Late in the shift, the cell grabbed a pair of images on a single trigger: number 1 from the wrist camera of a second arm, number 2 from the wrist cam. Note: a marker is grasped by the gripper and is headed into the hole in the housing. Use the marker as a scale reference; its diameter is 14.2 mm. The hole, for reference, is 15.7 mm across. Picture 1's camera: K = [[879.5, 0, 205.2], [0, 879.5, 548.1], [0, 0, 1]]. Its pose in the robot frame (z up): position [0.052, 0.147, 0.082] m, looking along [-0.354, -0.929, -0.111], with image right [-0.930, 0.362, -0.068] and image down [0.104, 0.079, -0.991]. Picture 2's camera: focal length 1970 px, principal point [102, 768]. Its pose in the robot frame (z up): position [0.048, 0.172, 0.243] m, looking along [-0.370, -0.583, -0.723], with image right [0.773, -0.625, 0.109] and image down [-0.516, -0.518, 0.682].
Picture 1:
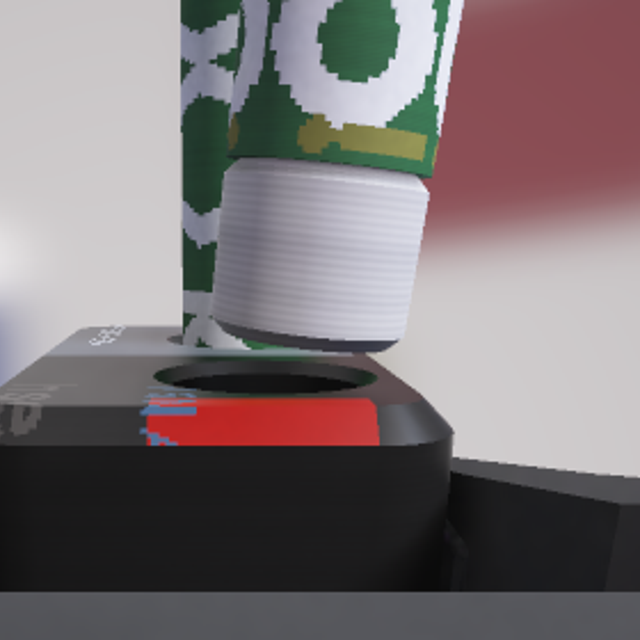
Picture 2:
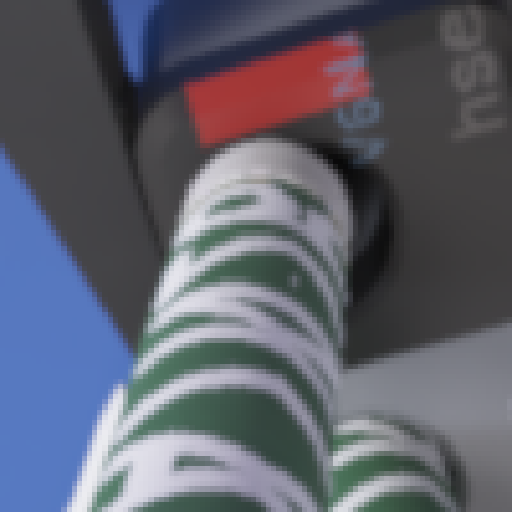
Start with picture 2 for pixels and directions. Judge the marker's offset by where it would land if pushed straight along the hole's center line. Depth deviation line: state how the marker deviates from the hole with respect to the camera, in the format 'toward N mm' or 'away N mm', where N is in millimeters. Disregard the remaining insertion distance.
toward 3.4 mm
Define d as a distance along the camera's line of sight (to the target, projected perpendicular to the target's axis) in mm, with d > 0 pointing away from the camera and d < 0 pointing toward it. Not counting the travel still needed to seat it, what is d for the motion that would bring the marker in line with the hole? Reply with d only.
3.4
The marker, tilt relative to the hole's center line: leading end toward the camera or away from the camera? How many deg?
1° away
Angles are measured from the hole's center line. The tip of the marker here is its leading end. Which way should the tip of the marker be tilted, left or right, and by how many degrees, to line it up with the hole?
Left, 6 degrees
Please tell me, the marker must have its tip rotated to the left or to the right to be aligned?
To the left.
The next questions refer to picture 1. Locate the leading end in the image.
[304, 337]
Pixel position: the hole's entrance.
[264, 375]
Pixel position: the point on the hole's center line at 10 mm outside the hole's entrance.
[267, 241]
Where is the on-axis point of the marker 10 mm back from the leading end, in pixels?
[324, 192]
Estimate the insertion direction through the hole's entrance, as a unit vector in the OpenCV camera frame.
[0.00, 0.94, 0.33]
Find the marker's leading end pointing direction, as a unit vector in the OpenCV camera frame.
[-0.10, 0.93, 0.36]
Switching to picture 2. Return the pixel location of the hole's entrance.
[305, 241]
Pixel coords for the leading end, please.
[267, 222]
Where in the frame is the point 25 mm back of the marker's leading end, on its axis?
[248, 318]
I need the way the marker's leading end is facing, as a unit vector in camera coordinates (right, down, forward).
[0.13, -0.53, 0.84]
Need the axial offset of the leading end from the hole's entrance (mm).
3.3
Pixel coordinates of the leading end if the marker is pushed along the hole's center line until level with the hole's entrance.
[265, 211]
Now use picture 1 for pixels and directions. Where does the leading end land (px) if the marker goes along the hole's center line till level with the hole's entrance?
[302, 382]
